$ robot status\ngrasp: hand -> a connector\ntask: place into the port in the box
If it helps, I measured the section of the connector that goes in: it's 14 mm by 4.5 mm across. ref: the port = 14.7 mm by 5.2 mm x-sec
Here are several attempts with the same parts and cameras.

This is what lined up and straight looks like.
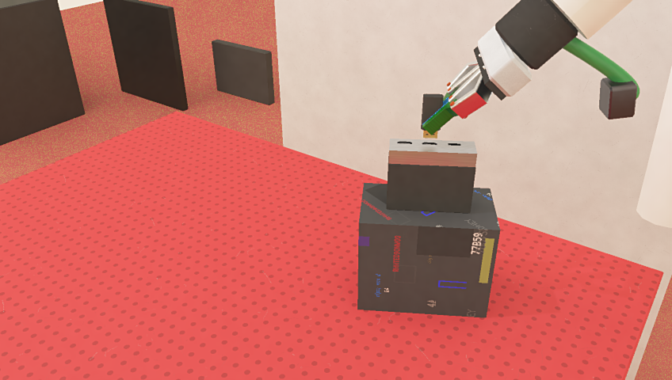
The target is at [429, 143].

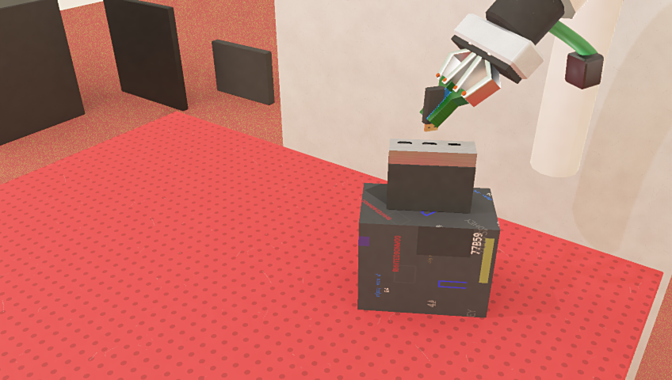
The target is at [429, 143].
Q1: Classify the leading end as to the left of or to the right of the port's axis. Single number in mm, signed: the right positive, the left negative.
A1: -0.2

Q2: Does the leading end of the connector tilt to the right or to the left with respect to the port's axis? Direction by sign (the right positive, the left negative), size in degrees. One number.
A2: -2

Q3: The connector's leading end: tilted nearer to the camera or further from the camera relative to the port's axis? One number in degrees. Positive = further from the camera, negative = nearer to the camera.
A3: 1

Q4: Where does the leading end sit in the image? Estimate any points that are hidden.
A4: [430, 130]

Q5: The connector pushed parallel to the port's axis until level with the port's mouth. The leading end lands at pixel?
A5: [429, 143]

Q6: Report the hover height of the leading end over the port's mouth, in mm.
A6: 14.7 mm

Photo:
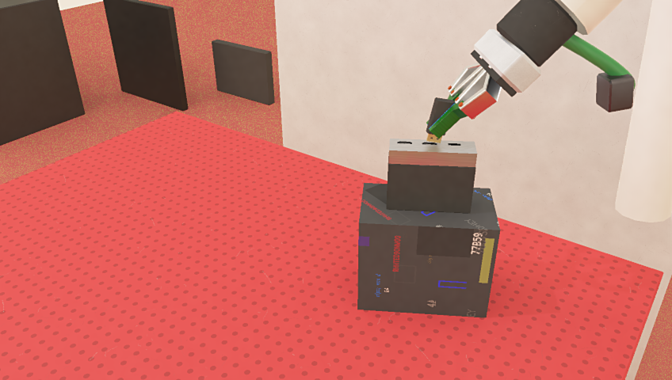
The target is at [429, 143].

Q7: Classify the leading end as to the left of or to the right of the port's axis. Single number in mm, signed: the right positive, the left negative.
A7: 3.4

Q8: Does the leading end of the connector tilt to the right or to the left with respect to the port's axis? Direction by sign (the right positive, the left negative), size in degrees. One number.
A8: -10

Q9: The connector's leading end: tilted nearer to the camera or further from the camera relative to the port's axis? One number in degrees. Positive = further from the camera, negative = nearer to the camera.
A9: -2

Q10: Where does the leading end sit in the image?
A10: [433, 141]

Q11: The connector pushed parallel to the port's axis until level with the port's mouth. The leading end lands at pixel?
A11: [432, 144]

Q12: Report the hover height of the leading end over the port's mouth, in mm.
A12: 3.0 mm

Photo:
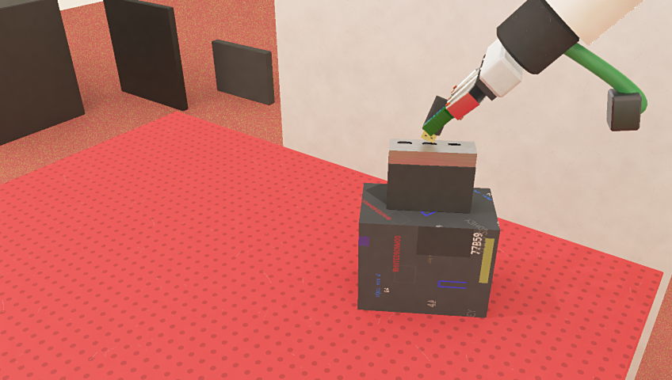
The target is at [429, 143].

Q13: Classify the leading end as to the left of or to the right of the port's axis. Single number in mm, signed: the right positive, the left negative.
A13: -2.7

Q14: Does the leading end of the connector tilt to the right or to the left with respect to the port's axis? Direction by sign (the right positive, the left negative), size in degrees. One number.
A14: -19

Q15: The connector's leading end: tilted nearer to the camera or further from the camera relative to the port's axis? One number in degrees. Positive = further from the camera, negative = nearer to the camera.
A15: -9

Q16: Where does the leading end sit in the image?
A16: [427, 139]

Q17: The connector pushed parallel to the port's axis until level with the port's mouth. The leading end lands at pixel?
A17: [426, 143]

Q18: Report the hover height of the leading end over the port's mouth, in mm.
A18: 3.5 mm

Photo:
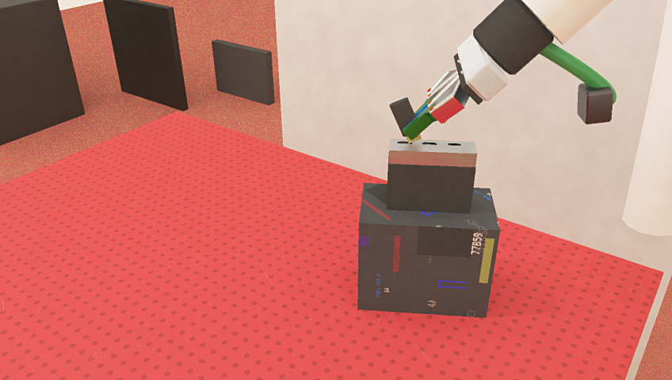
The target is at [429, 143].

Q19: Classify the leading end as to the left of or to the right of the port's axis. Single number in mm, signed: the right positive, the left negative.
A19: -14.3

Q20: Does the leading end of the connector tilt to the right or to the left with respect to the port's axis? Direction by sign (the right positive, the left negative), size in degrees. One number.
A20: 25

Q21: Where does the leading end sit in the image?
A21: [415, 140]

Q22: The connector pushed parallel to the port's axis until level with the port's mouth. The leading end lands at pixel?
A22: [415, 143]

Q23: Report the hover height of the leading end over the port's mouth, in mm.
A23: 3.3 mm

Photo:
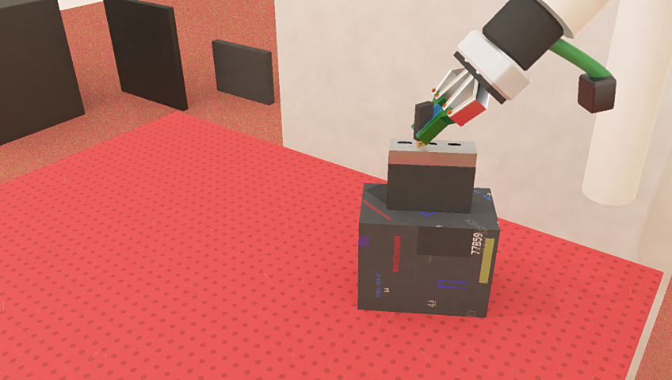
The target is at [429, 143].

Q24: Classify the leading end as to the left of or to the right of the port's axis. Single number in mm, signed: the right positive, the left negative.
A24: -7.5

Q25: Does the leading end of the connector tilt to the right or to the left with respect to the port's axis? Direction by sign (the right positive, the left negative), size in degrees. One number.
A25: 0

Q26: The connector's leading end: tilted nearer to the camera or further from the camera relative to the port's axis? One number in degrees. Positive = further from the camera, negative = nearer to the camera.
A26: 0

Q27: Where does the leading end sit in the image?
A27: [421, 146]

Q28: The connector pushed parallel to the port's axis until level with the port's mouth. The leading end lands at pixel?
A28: [421, 148]

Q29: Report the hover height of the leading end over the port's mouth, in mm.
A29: 2.8 mm

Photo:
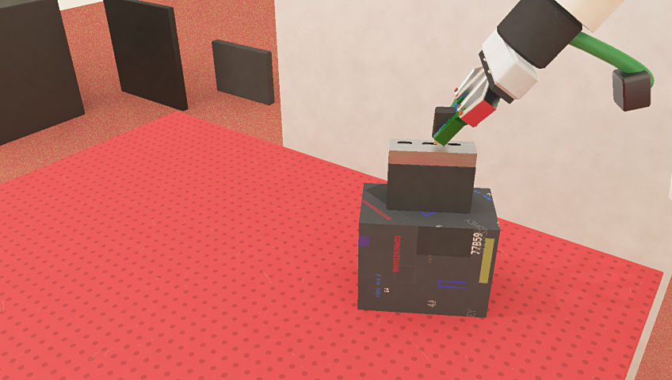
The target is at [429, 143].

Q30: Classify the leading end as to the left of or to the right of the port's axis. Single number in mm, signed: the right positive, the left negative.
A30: 11.2

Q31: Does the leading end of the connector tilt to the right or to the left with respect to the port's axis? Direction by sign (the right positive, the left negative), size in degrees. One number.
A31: -2

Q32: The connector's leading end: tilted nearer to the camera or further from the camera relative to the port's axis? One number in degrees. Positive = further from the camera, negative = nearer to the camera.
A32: 20

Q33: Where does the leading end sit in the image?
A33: [440, 142]

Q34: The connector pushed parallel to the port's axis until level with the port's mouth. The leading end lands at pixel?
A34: [440, 145]

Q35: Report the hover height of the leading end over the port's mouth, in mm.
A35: 2.6 mm

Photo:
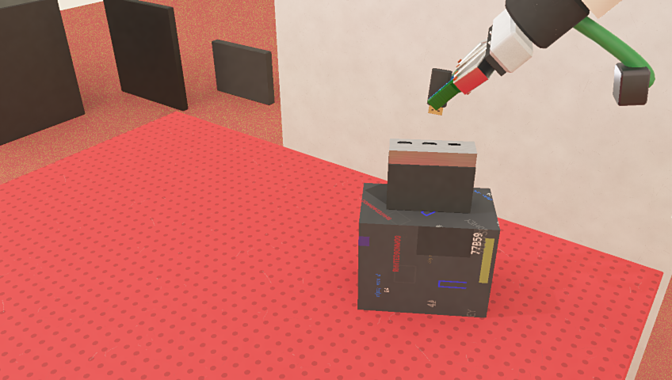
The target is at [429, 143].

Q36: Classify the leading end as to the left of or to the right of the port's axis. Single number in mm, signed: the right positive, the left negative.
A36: 3.3

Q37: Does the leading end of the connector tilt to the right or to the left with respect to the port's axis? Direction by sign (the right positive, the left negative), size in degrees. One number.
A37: -4

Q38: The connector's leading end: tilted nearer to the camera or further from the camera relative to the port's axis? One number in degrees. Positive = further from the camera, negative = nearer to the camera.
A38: -3

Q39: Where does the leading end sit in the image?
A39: [435, 113]

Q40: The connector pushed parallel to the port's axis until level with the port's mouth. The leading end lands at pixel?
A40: [433, 139]

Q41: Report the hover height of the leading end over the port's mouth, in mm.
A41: 28.3 mm
